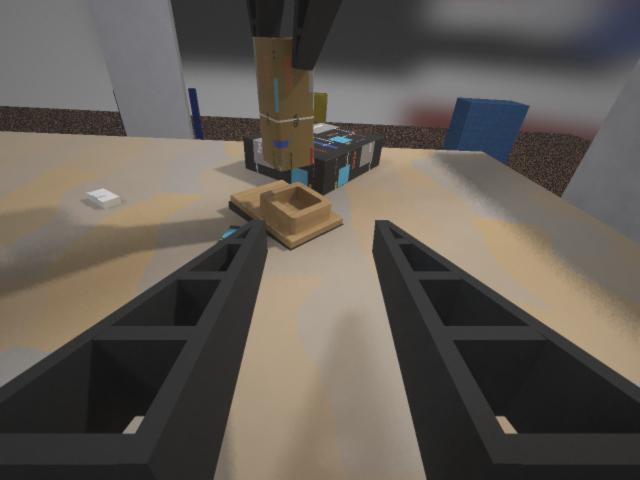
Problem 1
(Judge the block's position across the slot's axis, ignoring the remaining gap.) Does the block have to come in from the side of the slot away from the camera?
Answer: Yes
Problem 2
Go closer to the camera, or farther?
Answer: Closer.
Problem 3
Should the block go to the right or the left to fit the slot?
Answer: It should go to the right.
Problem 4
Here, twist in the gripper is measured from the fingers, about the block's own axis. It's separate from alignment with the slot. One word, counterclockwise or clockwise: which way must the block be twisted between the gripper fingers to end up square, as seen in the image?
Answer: counterclockwise
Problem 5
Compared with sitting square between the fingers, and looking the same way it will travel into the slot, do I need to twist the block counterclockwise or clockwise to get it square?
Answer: counterclockwise
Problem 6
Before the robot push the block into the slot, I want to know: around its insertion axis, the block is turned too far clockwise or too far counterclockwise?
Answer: Too far clockwise
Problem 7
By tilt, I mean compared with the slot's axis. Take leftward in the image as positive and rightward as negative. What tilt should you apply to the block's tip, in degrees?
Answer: 5.8°
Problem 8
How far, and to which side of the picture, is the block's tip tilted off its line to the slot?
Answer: 5.8° to the right
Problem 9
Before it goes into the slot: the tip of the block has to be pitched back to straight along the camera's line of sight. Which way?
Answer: Away from the lens
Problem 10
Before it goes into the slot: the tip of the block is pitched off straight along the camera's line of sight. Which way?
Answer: Toward the lens
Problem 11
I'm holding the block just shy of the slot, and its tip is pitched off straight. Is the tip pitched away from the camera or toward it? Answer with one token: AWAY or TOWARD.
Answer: TOWARD
